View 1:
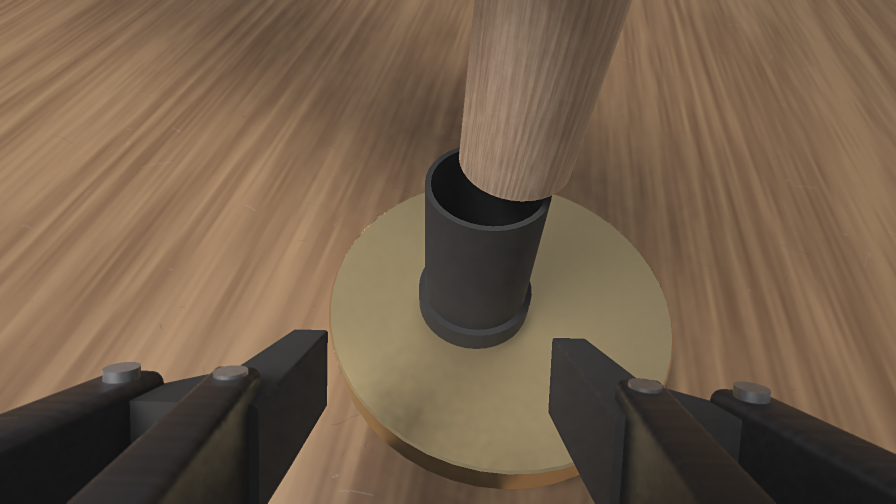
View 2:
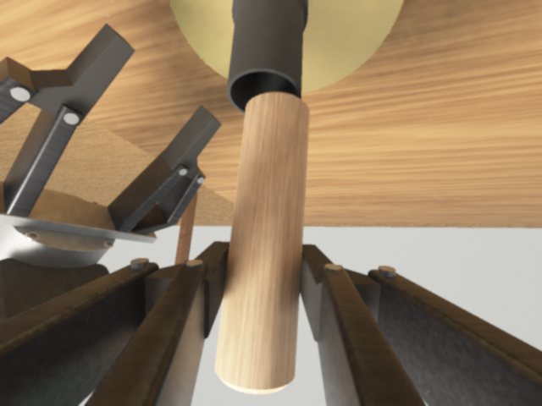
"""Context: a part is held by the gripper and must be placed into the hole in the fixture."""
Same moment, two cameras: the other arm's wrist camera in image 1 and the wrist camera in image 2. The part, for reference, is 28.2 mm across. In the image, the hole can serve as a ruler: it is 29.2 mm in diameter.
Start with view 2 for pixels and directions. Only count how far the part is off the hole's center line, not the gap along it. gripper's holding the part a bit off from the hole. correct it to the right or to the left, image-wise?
to the left
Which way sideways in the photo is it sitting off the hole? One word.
right
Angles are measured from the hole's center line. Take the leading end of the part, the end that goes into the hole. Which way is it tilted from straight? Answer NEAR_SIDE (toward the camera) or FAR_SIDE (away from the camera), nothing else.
NEAR_SIDE
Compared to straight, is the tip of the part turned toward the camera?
Yes
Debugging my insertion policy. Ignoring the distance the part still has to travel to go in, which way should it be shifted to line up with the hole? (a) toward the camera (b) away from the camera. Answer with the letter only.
a
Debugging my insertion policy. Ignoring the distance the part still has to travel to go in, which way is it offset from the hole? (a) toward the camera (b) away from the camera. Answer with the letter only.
b
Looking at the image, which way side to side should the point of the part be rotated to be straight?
Left
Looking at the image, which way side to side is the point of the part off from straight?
Right
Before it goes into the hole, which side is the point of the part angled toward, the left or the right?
It's angled toward the right.
